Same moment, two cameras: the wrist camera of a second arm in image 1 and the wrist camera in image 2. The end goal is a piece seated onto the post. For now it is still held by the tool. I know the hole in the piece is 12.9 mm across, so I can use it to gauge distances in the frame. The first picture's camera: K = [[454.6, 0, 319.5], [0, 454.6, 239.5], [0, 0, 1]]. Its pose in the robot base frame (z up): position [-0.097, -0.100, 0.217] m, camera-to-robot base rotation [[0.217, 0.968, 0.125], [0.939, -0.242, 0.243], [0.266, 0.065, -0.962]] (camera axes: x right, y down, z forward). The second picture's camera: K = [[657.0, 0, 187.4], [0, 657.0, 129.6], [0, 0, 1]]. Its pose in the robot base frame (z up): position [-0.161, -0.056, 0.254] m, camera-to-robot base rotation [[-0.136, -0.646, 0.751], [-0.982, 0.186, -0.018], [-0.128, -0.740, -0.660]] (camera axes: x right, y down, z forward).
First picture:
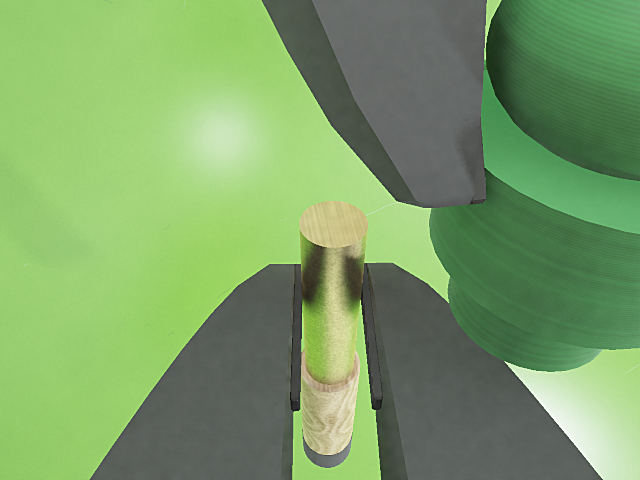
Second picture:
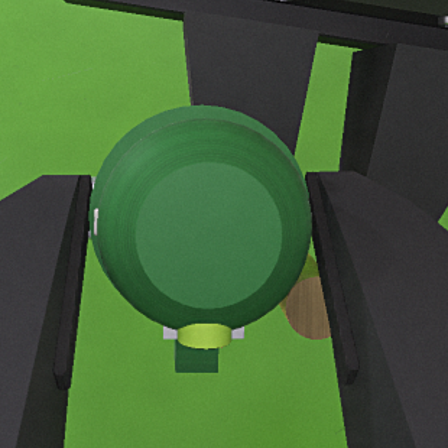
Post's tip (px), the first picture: (333, 223)
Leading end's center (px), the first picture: (524, 303)
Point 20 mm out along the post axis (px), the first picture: (336, 126)
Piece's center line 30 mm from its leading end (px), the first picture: (611, 132)
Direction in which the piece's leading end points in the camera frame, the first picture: [0.02, 0.70, 0.72]
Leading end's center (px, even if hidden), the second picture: (190, 192)
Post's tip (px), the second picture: (317, 308)
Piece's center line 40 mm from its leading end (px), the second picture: (205, 226)
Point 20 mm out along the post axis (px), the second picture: (343, 344)
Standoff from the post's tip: 0.8 mm
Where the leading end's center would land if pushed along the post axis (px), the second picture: (190, 192)
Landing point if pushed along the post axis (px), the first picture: (523, 306)

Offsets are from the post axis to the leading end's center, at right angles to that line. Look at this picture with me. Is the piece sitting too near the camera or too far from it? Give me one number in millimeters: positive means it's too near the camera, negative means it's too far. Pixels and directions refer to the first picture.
+8.9 mm

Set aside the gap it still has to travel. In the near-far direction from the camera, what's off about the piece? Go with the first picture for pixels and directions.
It's too near the camera.

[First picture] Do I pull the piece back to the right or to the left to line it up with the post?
left

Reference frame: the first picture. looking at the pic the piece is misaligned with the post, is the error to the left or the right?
to the right

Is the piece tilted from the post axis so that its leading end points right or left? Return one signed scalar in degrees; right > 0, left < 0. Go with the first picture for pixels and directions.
0.9

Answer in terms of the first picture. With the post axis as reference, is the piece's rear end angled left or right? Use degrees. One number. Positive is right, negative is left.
-0.9

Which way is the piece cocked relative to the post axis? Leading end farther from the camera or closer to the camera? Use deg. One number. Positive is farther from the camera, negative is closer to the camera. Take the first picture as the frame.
1.2

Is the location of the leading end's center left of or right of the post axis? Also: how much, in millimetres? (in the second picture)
Left, 25.3 mm

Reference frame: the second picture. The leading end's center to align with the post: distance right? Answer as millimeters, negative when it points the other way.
25.3
